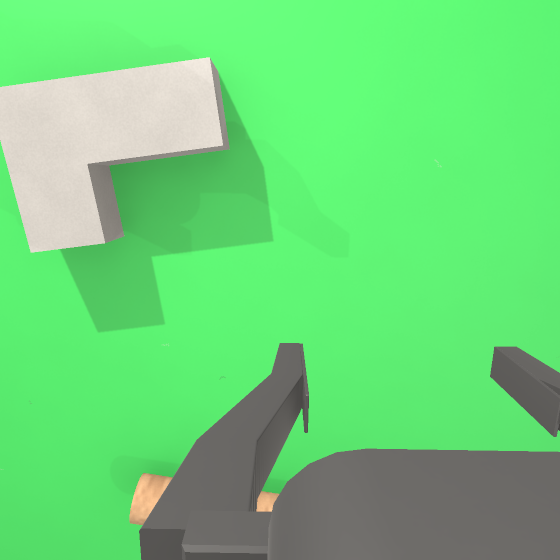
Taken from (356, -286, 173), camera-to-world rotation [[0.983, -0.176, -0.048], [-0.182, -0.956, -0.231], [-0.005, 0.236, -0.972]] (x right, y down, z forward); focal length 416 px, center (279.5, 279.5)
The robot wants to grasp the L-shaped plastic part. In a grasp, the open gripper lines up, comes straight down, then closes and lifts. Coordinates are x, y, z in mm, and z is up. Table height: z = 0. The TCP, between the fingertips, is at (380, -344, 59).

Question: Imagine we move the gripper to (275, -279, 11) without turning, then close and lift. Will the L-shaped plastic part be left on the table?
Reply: No.

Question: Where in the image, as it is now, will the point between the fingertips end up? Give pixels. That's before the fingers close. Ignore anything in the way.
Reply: (69, 199)

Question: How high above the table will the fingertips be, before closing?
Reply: 11 mm

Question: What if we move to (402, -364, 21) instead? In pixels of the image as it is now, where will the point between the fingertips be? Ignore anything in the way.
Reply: (432, 357)

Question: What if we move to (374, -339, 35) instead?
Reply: (360, 321)

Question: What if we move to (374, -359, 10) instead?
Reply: (355, 346)

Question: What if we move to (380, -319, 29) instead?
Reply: (366, 260)

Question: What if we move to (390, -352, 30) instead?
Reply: (407, 343)

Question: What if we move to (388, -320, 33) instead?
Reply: (391, 260)
